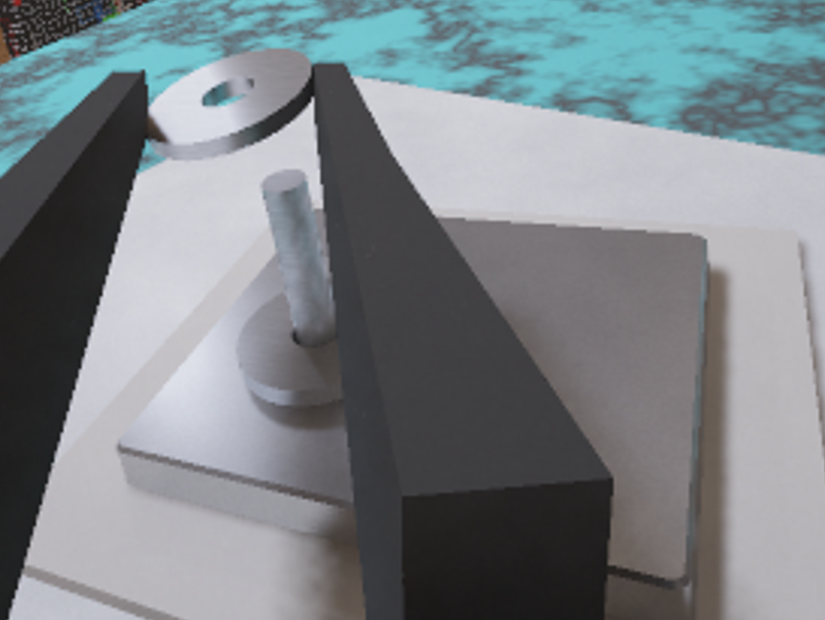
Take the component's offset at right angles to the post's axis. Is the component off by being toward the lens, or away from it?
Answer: Away from the lens, 4 mm.

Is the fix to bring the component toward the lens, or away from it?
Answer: Toward the lens, 4 mm.

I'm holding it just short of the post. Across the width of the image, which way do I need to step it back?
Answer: To the right.

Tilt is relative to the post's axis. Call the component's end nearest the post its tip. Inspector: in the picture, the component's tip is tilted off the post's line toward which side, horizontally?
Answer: Right

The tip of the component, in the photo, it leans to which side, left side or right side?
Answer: right

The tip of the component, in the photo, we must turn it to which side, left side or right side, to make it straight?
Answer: left

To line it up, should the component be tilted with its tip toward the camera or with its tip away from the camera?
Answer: Tilt it 5° with its tip toward the camera.
